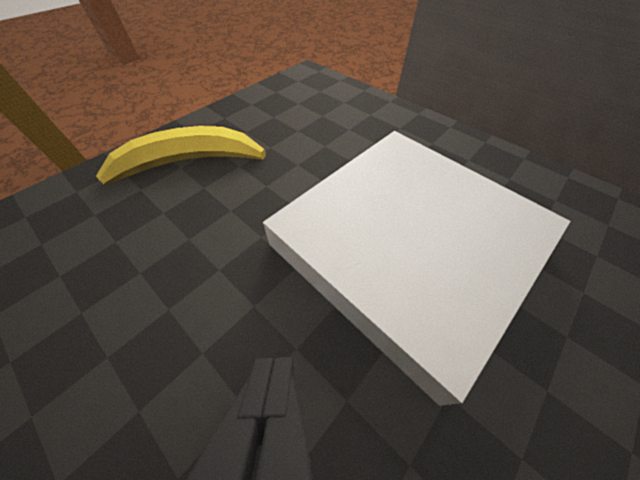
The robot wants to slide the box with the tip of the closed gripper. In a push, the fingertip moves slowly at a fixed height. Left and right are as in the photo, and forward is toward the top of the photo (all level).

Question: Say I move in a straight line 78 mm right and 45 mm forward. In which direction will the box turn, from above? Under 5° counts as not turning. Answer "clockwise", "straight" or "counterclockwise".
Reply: counterclockwise

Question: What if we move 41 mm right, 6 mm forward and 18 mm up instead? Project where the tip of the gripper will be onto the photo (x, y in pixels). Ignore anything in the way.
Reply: (355, 350)
